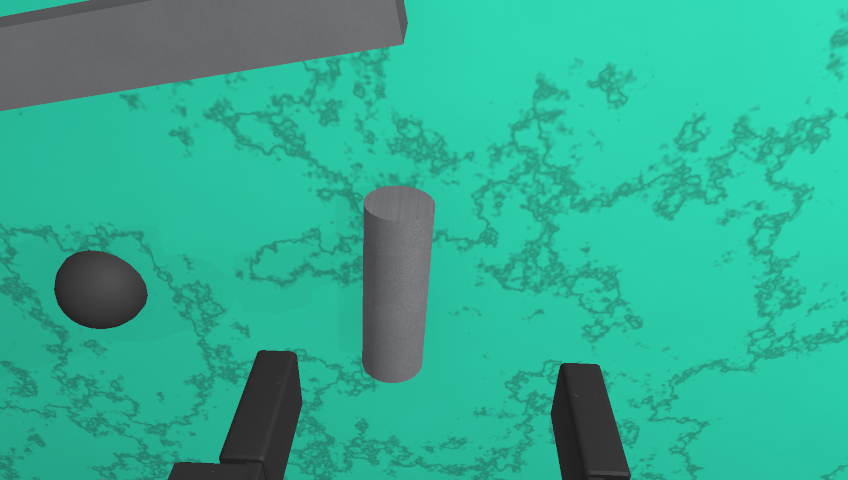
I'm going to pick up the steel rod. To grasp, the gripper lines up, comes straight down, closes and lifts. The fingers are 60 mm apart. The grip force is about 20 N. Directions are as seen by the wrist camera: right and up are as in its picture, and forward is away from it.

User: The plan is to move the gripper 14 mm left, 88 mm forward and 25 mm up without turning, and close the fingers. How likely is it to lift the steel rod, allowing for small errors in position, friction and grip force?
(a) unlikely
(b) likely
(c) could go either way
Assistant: b
